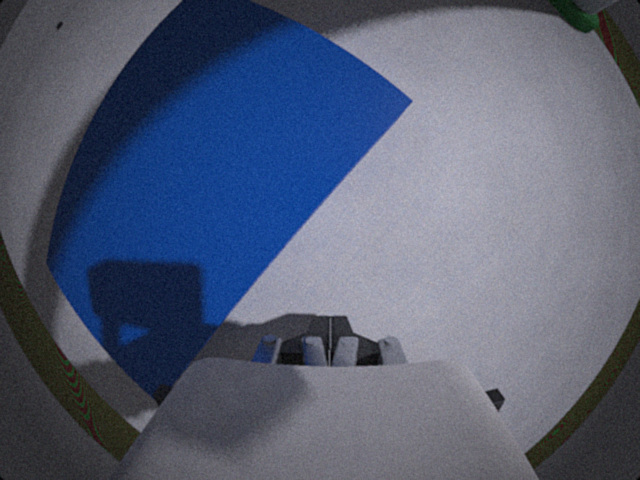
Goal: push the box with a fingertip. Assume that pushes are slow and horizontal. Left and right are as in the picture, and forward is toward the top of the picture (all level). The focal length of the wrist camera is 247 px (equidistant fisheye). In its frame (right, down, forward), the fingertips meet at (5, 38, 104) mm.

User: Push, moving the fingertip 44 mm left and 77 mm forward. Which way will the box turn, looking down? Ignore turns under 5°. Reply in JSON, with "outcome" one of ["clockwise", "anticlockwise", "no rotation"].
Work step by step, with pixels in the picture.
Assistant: The push goes from (330, 327) to (226, 149).
In the picture, it goes mostly up.
The center of mass is at (153, 200).
The push's line passes right of the center of mass.
Pushing up, right of the center of mass, turns it counterclockwise.
Answer: {"outcome": "anticlockwise"}
